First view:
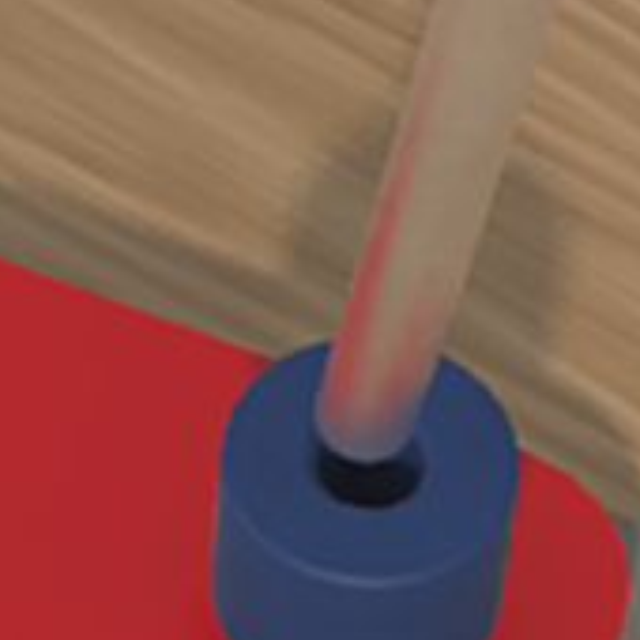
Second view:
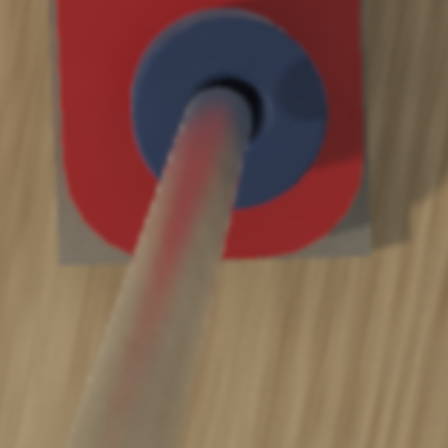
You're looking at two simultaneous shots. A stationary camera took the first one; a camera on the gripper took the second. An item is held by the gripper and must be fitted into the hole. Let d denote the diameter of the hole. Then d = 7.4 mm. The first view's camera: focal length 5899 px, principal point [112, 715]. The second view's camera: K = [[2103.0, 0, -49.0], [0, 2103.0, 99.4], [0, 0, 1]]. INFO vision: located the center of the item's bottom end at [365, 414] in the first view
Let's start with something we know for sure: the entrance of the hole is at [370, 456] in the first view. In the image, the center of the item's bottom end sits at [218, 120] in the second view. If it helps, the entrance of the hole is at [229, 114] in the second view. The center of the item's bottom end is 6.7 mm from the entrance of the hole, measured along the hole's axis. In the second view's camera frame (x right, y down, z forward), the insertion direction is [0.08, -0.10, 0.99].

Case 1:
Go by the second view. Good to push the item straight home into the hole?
No. Swing the item's rear end 6° to the right and 8° toward the top of the picture, pivoting on its tip. Move the item 1.5 mm to the right. Then slide it straight in.
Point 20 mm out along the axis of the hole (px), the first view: [389, 278]
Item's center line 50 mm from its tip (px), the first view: [483, 42]
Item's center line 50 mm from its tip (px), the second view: [171, 278]
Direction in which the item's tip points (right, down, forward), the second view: [0.19, -0.23, 0.95]
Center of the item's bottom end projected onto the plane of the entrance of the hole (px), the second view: [215, 113]
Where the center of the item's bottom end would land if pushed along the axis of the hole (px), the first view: [359, 472]
